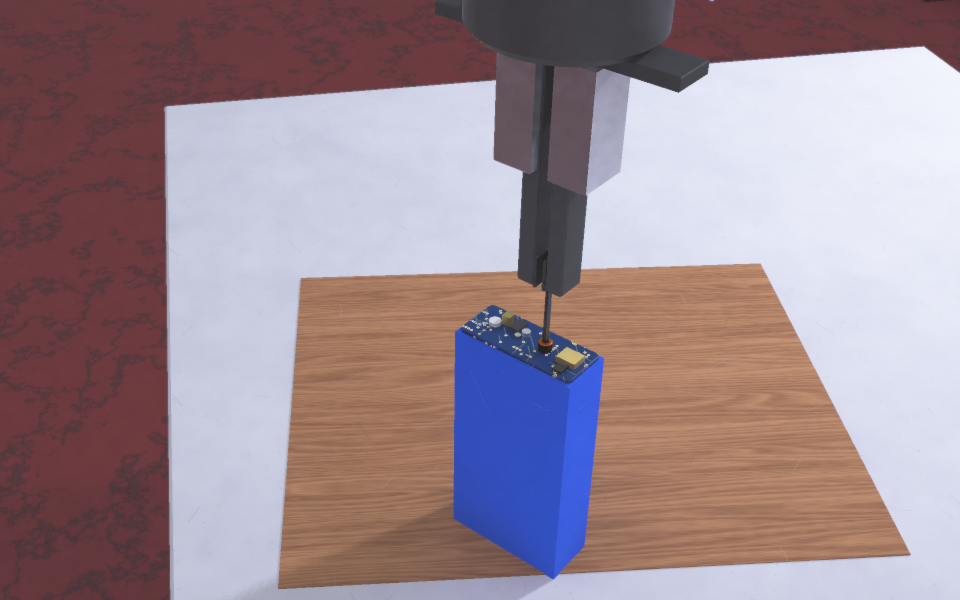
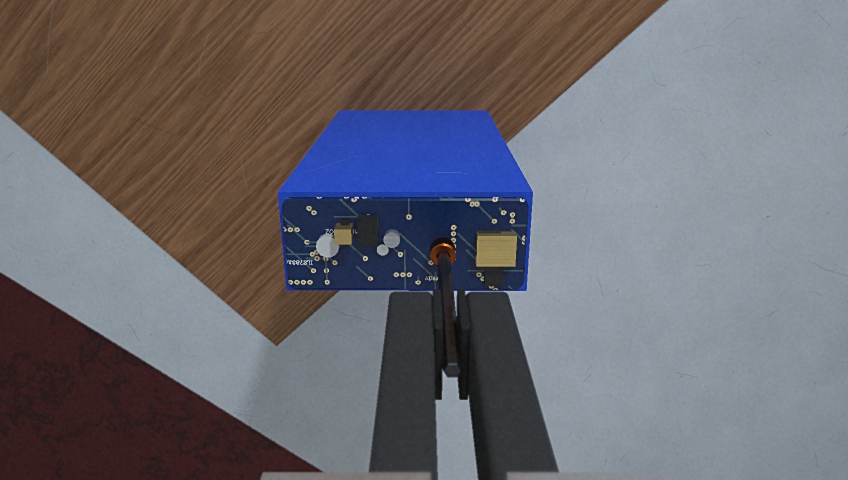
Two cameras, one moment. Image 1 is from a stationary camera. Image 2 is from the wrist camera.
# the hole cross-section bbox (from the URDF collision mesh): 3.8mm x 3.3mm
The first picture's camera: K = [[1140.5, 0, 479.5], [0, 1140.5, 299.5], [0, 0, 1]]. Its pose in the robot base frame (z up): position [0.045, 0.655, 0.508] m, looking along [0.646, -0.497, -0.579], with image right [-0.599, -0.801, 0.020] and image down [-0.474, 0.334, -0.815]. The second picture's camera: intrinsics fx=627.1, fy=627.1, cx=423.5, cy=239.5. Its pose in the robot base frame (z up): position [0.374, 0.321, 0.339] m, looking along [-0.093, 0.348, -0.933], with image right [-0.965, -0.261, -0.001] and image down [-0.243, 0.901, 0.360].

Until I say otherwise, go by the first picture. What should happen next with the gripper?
It's lined up and straight, so guide it straight in.
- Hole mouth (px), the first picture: (545, 340)
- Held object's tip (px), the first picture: (545, 338)
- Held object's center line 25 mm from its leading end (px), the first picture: (548, 293)
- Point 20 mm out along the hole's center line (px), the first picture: (547, 305)
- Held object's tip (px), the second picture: (443, 258)
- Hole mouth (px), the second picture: (443, 256)
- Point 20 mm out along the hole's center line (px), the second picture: (445, 290)
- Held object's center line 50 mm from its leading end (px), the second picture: (452, 367)
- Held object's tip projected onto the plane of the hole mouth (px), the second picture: (443, 256)
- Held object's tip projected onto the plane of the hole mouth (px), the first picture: (545, 341)
